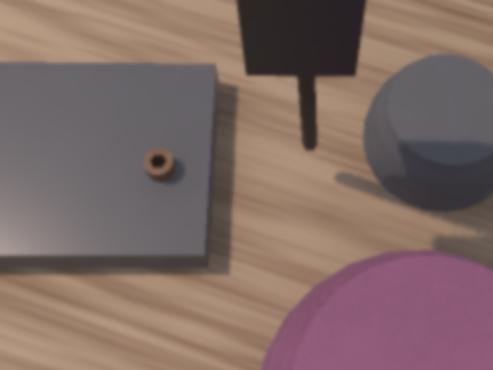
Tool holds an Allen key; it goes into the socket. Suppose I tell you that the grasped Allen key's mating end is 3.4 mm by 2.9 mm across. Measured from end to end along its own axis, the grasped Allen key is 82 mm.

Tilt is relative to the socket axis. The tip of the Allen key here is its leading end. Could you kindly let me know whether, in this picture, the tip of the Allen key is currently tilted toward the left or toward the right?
The tip is tilted toward the right.

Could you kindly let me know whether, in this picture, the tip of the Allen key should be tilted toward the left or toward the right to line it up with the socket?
The tip should be tilted toward the left.

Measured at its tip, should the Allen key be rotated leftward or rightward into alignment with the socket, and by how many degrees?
Leftward, 2°

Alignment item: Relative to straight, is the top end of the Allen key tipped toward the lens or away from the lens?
The top end is tipped 2° toward the lens.

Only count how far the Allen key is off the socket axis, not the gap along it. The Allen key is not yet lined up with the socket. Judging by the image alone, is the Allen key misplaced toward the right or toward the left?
Toward the right

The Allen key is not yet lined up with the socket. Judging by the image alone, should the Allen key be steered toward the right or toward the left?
Toward the left

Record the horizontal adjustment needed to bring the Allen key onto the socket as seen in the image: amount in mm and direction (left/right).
32.5 mm left
